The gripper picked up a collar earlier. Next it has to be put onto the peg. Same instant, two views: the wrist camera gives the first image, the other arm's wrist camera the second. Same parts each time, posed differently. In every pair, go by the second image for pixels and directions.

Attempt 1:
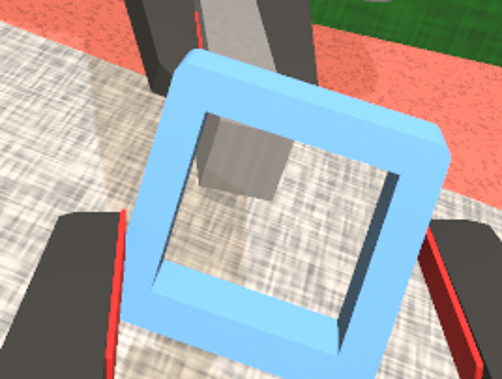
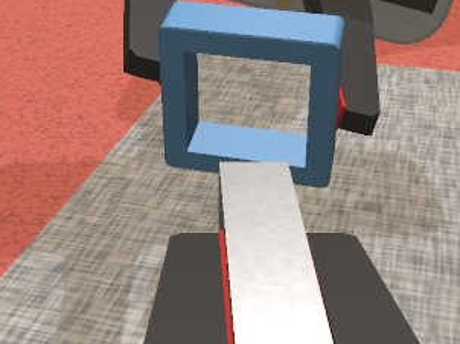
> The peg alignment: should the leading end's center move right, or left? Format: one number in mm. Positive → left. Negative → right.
1.0
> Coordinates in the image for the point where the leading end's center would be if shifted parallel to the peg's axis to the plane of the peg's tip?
(254, 160)
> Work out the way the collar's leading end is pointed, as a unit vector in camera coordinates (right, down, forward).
[-0.25, 0.51, -0.82]

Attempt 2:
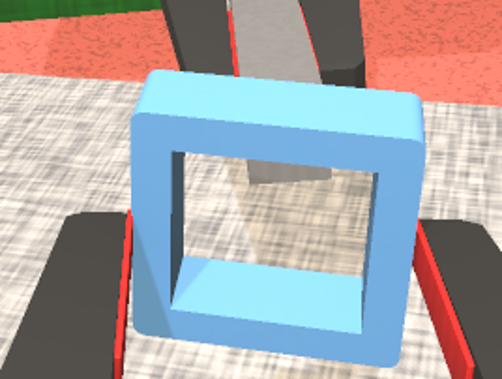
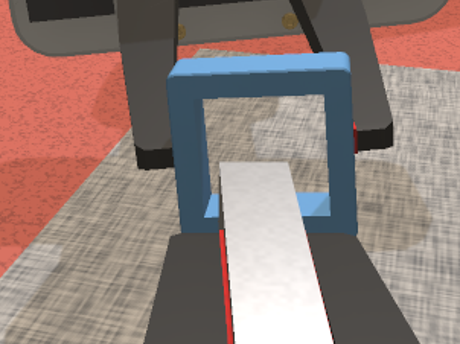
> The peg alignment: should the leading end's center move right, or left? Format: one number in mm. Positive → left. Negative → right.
2.4
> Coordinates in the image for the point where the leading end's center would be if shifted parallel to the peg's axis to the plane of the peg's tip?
(268, 191)
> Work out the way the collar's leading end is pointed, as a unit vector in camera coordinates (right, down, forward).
[-0.17, 0.26, -0.95]

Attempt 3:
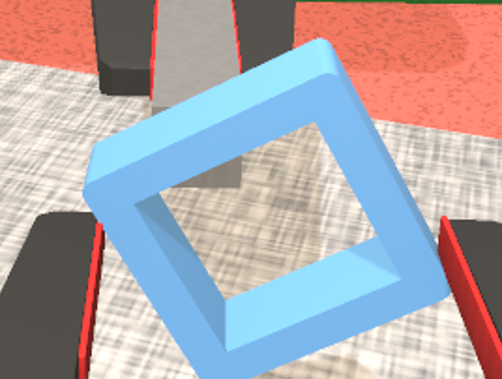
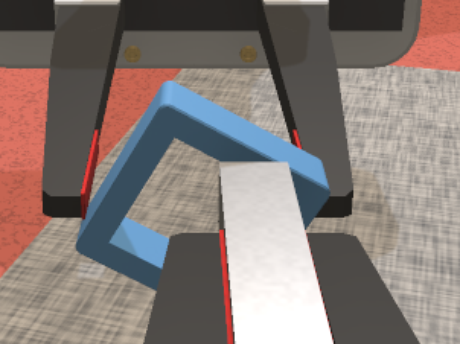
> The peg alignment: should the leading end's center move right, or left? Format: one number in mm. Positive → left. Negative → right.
-8.3
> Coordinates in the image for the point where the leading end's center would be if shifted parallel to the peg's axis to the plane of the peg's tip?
(200, 224)
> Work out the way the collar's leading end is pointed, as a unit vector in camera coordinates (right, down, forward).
[-0.03, 0.34, -0.94]

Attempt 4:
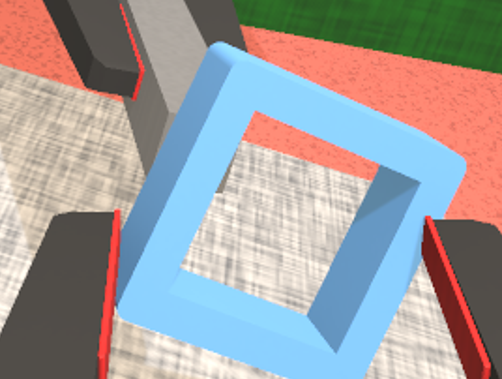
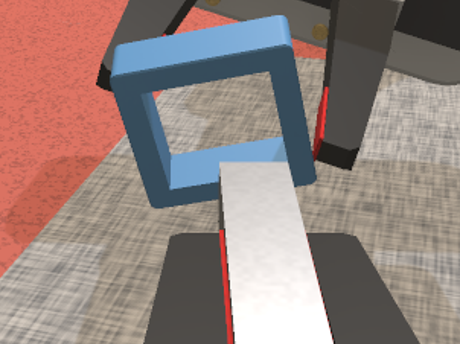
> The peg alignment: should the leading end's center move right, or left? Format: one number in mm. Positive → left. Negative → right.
-4.4
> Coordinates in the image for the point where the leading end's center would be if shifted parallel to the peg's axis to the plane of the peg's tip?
(221, 175)
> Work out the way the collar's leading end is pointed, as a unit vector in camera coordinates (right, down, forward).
[-0.01, 0.54, -0.84]

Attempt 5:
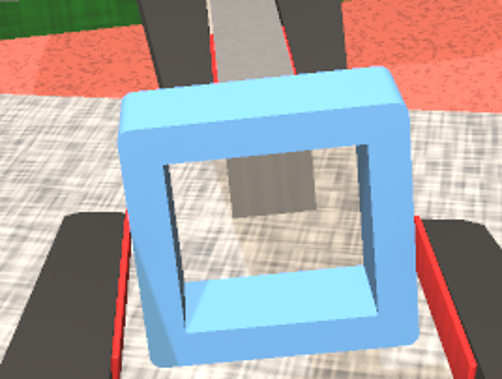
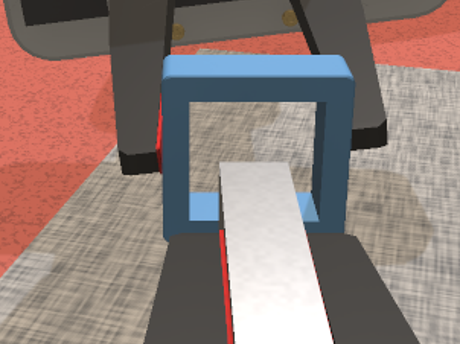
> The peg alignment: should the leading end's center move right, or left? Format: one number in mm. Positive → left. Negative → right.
1.3
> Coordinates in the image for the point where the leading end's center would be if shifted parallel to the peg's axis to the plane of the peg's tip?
(259, 183)
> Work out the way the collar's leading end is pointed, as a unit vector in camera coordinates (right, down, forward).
[0.00, 0.34, -0.94]

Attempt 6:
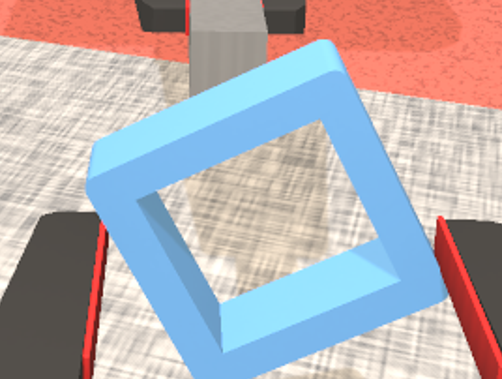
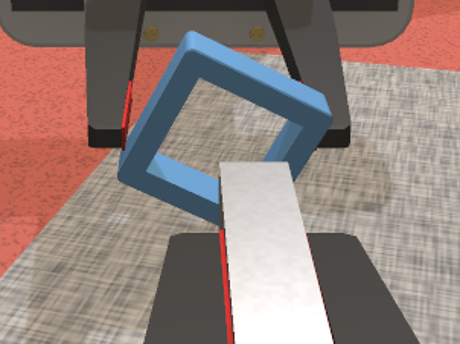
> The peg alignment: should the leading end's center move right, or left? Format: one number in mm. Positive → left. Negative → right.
-3.8
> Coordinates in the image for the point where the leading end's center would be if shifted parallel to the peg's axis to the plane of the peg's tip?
(231, 223)
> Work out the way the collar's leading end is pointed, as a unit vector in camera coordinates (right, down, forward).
[0.00, 0.36, -0.93]
